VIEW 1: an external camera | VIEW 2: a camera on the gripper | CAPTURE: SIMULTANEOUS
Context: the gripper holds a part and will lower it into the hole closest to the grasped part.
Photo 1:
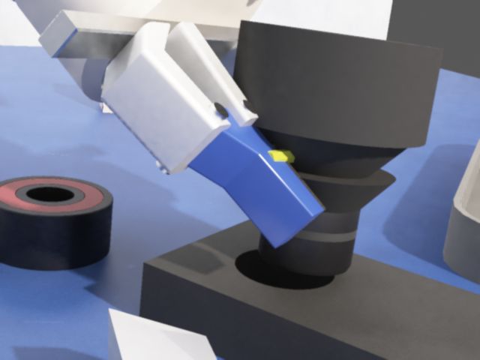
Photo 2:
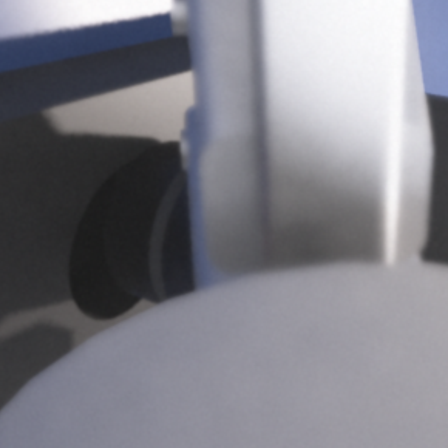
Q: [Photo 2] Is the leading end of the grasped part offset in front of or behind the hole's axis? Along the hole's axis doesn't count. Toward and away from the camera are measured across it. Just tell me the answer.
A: behind
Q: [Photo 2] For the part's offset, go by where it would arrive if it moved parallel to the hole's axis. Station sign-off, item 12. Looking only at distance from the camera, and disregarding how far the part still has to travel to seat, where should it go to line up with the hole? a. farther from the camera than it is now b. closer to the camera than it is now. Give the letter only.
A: b
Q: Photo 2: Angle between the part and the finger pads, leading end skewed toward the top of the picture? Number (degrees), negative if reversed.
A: 0
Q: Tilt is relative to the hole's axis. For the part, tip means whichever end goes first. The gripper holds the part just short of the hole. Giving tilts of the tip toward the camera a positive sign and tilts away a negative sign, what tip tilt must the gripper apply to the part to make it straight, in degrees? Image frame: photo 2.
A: +4°
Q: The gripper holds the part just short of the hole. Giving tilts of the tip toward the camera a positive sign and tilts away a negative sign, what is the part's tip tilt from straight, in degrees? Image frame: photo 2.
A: -4°
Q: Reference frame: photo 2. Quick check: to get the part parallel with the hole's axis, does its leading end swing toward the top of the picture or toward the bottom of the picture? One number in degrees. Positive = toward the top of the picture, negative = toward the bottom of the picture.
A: 4
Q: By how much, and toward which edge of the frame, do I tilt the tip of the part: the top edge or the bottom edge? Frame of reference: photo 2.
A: 4° toward the top edge
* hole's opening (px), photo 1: [284, 267]
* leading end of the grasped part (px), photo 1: [303, 260]
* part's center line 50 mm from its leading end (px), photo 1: [333, 76]
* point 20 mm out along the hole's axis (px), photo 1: [294, 197]
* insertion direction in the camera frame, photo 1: [-0.11, 0.95, 0.28]
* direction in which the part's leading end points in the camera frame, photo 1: [-0.14, 0.97, 0.20]
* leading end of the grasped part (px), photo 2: [155, 217]
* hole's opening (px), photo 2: [128, 240]
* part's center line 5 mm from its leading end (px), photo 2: [180, 225]
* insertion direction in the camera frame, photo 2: [-0.79, -0.29, 0.54]
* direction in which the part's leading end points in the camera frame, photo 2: [-0.78, -0.21, 0.59]
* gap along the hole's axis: 2.3 mm
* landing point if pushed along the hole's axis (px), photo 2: [143, 212]
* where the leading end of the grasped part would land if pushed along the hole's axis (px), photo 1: [302, 268]
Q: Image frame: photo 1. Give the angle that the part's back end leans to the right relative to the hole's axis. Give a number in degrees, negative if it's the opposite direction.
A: 1
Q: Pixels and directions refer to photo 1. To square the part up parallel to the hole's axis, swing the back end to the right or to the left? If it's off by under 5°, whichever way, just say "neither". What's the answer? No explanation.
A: neither
